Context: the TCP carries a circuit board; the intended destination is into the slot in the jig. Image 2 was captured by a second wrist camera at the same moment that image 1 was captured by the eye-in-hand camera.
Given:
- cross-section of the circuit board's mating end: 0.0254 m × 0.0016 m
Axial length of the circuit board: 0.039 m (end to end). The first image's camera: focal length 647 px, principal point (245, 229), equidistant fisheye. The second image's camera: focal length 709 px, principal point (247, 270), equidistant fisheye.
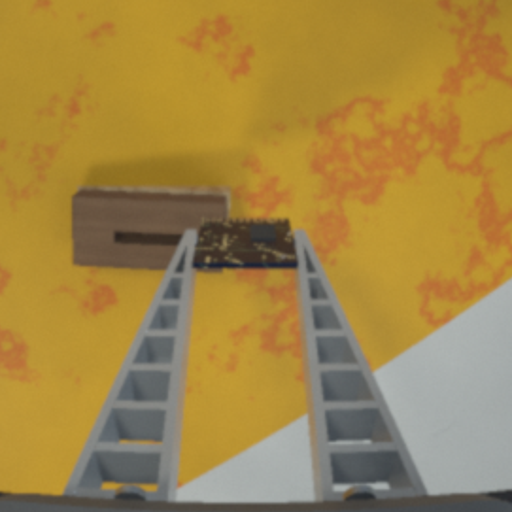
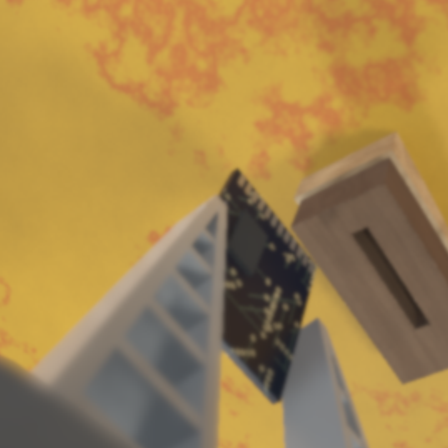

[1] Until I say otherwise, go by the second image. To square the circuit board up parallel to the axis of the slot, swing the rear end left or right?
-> Left
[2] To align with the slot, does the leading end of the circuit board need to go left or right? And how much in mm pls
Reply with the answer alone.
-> Right, 25.9 mm
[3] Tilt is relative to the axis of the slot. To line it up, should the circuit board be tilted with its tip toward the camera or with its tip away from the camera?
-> Tilt it 2° with its tip toward the camera.
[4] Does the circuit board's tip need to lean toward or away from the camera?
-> It needs to lean toward the camera.
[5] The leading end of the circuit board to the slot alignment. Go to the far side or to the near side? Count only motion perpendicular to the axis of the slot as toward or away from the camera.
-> Far side
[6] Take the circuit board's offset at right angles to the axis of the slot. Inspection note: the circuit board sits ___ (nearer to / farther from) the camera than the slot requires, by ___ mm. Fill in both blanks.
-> Nearer to, 12.4 mm
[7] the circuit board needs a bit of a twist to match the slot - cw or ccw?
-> cw
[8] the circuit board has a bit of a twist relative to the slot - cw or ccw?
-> ccw
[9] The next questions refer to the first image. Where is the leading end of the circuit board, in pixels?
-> (245, 220)
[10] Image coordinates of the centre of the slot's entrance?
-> (157, 239)
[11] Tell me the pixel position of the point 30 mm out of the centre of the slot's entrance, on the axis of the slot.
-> (142, 268)
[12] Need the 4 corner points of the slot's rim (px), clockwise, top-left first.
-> (114, 231), (201, 235), (200, 247), (114, 243)
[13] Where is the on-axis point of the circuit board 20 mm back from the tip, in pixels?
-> (245, 241)
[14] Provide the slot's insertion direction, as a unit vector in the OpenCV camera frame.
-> [0.00, -0.25, 0.97]
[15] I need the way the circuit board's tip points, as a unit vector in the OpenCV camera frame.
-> [0.00, -0.29, 0.96]
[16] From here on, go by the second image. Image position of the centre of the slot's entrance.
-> (392, 281)
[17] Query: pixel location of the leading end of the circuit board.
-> (275, 219)
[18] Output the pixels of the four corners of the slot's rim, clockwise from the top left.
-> (351, 234), (366, 227), (430, 324), (415, 330)
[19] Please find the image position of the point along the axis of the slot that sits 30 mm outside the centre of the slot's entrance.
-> (375, 379)
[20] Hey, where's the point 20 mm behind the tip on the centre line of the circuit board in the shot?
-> (252, 278)
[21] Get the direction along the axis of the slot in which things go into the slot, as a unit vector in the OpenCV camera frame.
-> [0.26, -0.57, 0.78]
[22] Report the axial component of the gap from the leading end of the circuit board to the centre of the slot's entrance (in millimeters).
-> 8.5 mm
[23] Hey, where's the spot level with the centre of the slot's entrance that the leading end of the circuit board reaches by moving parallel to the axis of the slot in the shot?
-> (285, 198)
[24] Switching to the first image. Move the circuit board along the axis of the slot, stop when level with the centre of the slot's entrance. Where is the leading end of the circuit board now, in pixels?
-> (245, 214)
